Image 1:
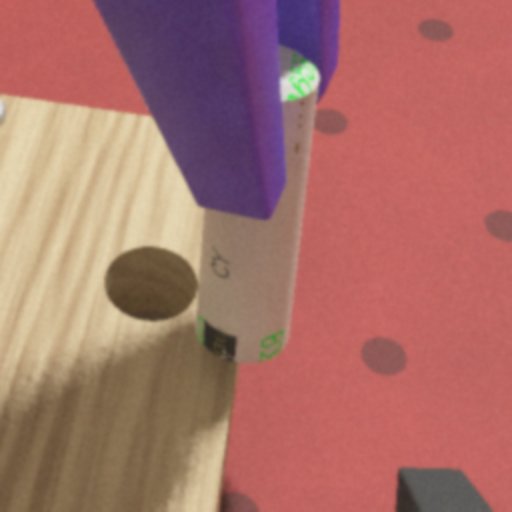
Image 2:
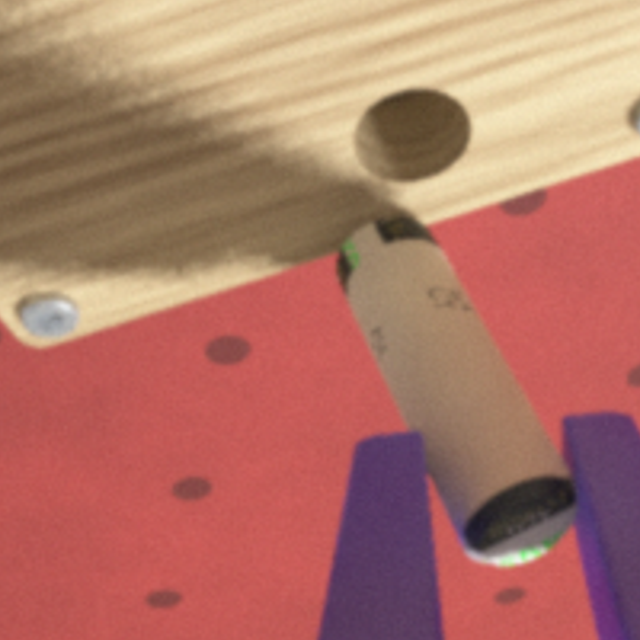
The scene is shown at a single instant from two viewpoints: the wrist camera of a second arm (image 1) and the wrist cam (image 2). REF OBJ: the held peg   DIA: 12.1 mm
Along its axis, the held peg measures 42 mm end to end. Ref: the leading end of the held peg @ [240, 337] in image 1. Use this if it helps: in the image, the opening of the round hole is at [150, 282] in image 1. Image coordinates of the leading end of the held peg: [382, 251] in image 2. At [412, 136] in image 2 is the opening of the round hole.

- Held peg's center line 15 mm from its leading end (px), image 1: [249, 246]
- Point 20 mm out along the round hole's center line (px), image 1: [154, 183]
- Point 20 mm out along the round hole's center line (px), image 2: [446, 266]
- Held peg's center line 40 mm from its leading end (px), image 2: [520, 516]
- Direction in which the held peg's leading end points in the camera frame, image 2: [-0.36, -0.64, 0.68]
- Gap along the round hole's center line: 2 mm
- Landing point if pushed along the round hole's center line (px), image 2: [379, 240]
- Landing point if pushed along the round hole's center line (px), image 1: [240, 346]
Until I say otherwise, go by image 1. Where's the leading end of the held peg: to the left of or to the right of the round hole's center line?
Right
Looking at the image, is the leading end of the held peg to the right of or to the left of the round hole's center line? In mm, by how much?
Right, 13 mm
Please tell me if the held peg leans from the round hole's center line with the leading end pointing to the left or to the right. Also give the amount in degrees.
0 degrees
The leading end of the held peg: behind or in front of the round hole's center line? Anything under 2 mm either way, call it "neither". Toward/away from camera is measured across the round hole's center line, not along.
In front
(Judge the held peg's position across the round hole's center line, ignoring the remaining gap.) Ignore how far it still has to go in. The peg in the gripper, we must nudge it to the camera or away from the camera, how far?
Away from the camera, 9 mm.
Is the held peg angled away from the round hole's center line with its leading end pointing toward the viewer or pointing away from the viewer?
Toward
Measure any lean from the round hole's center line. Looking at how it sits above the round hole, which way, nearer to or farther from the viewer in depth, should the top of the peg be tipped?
Toward the viewer
